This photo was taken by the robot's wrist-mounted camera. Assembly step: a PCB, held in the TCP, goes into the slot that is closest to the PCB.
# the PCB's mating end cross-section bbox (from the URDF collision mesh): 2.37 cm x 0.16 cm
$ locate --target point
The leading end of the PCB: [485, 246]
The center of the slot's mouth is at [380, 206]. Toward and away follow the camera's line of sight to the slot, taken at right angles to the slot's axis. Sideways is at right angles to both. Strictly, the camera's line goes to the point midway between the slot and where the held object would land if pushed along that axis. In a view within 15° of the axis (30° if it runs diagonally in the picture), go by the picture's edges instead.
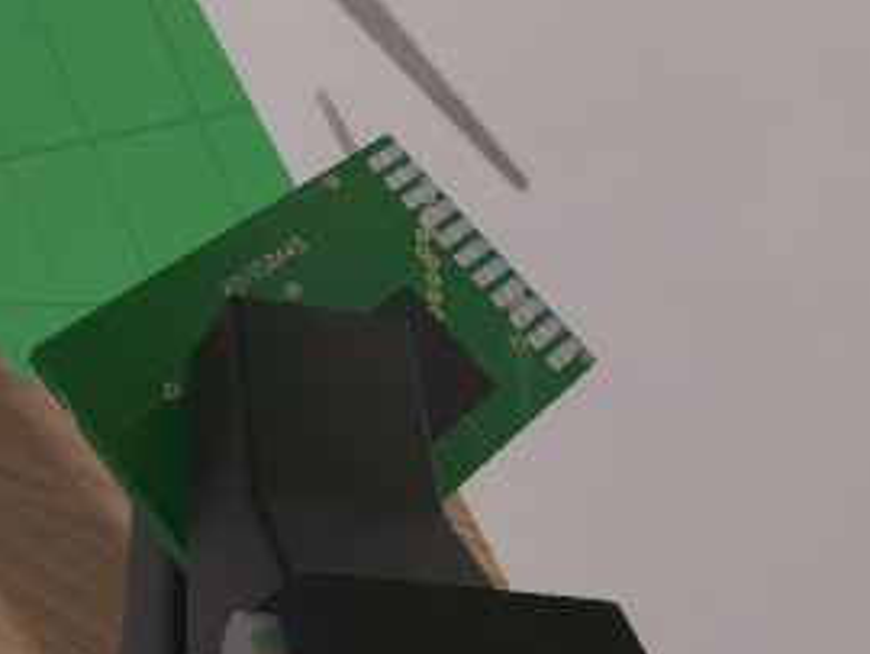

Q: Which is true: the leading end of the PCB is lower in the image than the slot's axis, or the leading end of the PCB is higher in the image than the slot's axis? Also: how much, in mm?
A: 8 mm lower

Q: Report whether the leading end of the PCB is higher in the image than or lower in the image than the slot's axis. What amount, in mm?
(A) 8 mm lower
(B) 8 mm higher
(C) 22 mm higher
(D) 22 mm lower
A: A

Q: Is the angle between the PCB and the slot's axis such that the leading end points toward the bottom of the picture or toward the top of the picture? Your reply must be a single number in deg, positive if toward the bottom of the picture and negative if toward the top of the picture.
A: 0

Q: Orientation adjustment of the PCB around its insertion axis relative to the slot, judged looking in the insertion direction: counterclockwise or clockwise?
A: clockwise

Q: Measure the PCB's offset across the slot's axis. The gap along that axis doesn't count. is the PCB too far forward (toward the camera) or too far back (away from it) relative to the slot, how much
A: too far forward, 15 mm

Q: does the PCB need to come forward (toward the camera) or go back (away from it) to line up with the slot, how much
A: back, 15 mm
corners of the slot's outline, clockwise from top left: [312, 93], [325, 87], [449, 320], [435, 323]
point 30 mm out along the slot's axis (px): [136, 370]
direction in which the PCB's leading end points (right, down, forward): [0.72, -0.37, 0.59]
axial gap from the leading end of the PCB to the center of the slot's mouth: 6 mm
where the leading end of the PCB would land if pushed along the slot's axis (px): [530, 213]
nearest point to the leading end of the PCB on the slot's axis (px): [336, 236]
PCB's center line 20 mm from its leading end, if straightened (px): [316, 374]
